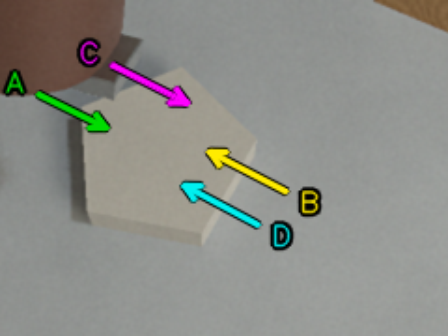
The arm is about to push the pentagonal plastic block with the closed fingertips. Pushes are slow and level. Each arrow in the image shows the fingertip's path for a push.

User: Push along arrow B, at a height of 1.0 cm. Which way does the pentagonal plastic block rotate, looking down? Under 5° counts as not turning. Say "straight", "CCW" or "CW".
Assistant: CCW
